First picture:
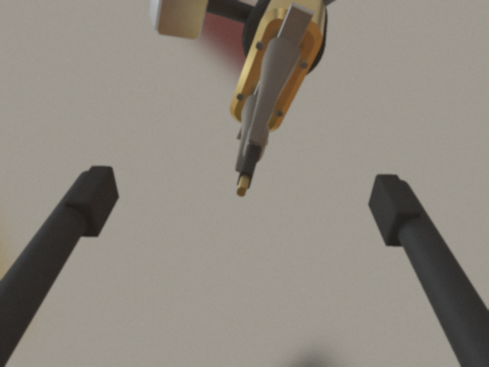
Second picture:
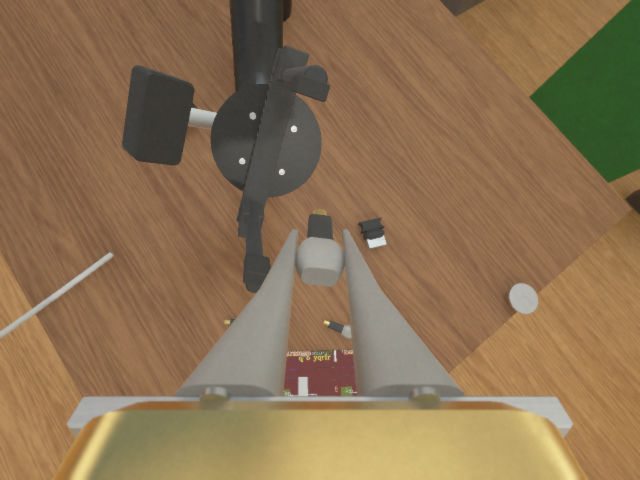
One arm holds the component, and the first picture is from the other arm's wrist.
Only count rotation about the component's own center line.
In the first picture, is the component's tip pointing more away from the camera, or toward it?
toward
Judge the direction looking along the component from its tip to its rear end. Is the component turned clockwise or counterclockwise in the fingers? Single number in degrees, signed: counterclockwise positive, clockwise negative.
8
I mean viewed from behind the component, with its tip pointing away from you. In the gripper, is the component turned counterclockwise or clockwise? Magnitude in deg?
8° clockwise
